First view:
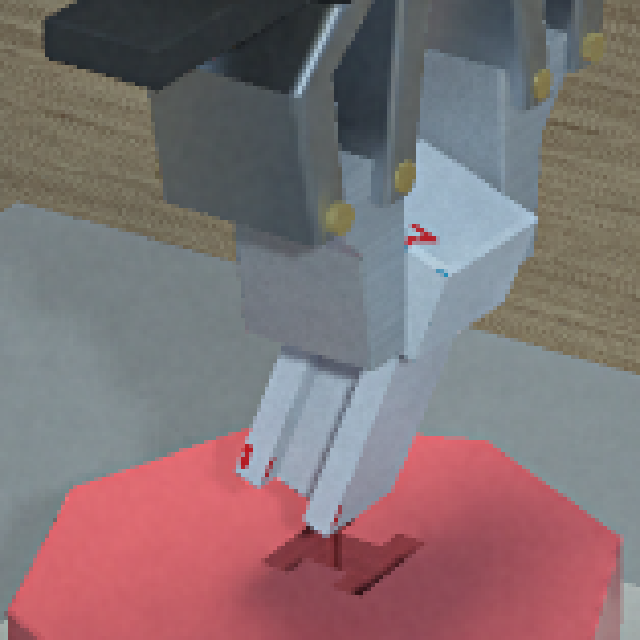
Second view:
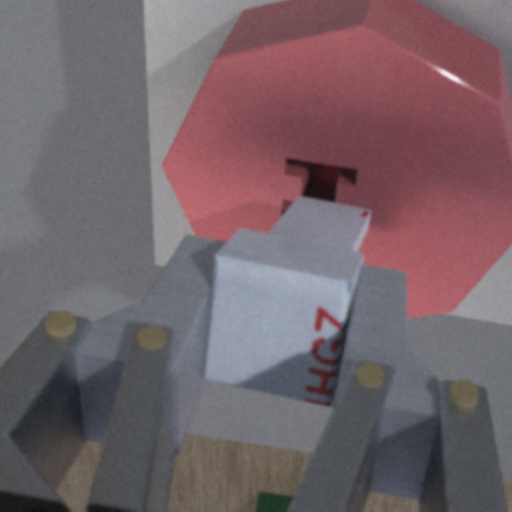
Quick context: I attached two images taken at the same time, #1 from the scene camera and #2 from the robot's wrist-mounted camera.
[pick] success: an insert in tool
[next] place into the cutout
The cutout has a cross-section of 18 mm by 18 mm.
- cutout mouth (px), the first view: (343, 552)
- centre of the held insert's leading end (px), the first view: (311, 487)
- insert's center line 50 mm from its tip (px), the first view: (415, 228)
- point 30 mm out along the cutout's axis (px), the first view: (340, 380)
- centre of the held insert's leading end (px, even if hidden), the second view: (330, 236)
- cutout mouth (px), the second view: (318, 193)
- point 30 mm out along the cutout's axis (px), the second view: (295, 271)
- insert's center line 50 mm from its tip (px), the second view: (280, 321)
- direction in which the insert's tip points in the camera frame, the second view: [0.15, -0.25, 0.96]
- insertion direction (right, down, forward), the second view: [0.13, -0.56, 0.82]
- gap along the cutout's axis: 14 mm
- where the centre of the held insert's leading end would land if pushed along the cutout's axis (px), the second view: (339, 202)
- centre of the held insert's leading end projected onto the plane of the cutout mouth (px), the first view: (313, 565)
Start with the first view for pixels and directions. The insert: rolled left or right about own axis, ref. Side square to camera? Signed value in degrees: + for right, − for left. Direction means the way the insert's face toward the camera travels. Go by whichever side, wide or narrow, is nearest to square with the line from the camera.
-22
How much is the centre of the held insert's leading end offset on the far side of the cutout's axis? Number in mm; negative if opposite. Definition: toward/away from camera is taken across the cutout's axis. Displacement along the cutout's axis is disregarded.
-3
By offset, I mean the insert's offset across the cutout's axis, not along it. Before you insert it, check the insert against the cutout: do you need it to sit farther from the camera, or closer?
Farther
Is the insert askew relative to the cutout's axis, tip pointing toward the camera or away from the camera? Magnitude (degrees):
away, 9°
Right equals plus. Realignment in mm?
5 mm
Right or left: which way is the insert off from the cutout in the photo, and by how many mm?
Left, 5 mm
